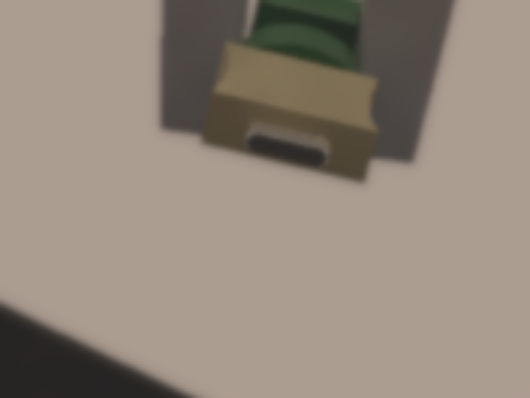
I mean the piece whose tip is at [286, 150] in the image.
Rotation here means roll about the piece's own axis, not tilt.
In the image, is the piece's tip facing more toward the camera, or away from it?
Toward
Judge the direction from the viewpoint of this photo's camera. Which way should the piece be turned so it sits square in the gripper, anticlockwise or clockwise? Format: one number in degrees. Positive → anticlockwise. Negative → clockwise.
6
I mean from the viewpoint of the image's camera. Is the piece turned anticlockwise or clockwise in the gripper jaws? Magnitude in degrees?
6° clockwise
